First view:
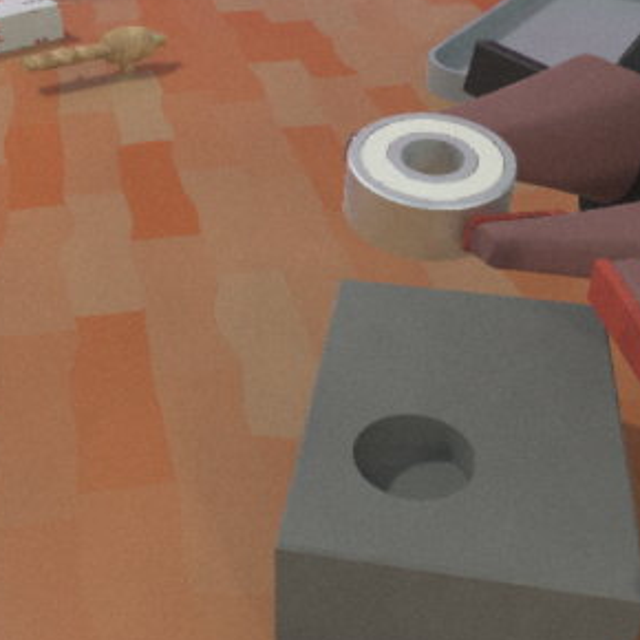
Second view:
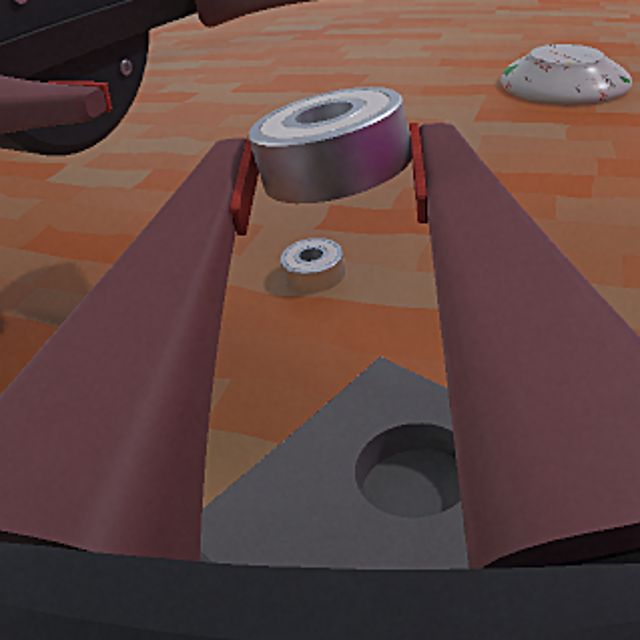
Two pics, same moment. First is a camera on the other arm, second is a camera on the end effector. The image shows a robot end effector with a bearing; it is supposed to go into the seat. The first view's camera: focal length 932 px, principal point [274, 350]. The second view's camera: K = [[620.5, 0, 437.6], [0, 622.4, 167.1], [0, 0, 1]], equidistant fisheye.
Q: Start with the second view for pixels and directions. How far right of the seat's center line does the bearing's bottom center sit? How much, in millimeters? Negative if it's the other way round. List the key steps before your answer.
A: Bottom at [337, 167], seat at [415, 467]
Gap along the axis ≈ 58.8 mm
Pushed straight in, it lands at [378, 432]
Its miss has a component of 31.7 px left
Scale that way ≈ 5.12 px/mm
Offset = 31.7 / 5.12 = 6.2 mm
Final answer: -6.2

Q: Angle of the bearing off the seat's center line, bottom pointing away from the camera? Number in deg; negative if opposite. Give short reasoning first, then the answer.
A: If it were straight, the bearing would be seen about 65° from end-on
It's seen about 69° from end-on
Its back end leans 69 - 65 = 4° farther from the camera, so its bottom points closer to the camera
Final answer: -4

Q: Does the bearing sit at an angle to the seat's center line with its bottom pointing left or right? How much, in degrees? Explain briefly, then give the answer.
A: Bottom at [337, 167]
10 mm back along its center line: [321, 104]
If it were straight, that would be at [330, 103]
The difference has a component of 8.2 px left
At about 6.98 px/mm, that's 8.2 / 6.98 = 1.2 mm
Its back end leans asin(1.2 / 10) = 7° that way, so its bottom points right
Final answer: Right, 7 deg

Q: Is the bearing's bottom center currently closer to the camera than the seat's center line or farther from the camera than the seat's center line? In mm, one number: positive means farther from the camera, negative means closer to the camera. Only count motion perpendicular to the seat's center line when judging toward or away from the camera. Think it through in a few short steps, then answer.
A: The second view: bottom at [337, 167], seat at [415, 467]
The first view: bottom at [424, 209], seat at [414, 455]
Let g be the gap along the axis, d the offset away from the second view's camera, and s the offset to the right in the second view
s ≈ -6.2 mm
In the second view it looks 43.5 mm out along the axis: 0.6 g + 0.8 d + 0.03 s = 43.5
In the first view it looks 34.5 mm out along the axis: 0.72 g - 0.49 d + 0.49 s = 34.5
Solving: g = 59.1 mm, d = 10.3 mm
Final answer: 10.3

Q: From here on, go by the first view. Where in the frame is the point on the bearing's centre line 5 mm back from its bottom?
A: [428, 179]

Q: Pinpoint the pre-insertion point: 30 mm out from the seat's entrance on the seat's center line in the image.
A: [430, 327]

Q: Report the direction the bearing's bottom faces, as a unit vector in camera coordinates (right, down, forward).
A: [-0.01, 0.70, 0.71]

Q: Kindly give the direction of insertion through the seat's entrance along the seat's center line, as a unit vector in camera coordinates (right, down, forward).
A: [0.00, 0.79, 0.61]

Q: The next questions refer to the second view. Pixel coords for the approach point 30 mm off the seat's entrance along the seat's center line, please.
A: [402, 355]

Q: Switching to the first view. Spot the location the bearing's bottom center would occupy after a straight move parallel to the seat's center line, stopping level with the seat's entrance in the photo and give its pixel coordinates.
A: [392, 497]

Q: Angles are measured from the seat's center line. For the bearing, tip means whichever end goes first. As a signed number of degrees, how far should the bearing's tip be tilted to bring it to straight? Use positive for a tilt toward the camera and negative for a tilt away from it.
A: +7°

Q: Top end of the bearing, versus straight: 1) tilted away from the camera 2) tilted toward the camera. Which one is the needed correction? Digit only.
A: 1

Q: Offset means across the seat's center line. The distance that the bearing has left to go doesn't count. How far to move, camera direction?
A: 11.7 mm away from the camera.

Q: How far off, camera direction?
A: 11.7 mm too close to the camera.
